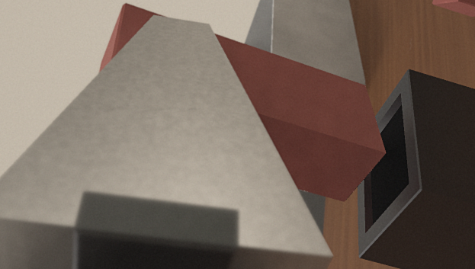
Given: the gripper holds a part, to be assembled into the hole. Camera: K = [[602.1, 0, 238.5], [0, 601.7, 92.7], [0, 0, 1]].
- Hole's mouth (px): (383, 162)
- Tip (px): (356, 142)
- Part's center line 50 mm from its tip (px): (205, 95)
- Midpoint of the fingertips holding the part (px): (172, 77)
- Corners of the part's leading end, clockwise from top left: (366, 88), (386, 153), (346, 199), (332, 133)
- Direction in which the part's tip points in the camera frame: [0.91, 0.29, 0.29]
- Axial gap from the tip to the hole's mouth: 8.7 mm
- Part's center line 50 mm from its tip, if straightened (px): (200, 98)
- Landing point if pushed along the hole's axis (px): (383, 150)

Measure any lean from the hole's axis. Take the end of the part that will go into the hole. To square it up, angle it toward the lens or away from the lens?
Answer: Toward the lens

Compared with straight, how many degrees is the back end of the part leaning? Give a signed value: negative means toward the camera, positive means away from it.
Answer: -10°

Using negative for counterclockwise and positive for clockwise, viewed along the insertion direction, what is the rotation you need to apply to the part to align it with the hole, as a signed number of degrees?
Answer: +8°

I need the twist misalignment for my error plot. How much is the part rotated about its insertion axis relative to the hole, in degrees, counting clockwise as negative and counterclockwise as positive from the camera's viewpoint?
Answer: 8°

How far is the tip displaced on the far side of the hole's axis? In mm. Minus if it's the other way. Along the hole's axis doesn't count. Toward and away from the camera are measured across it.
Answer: 2.7
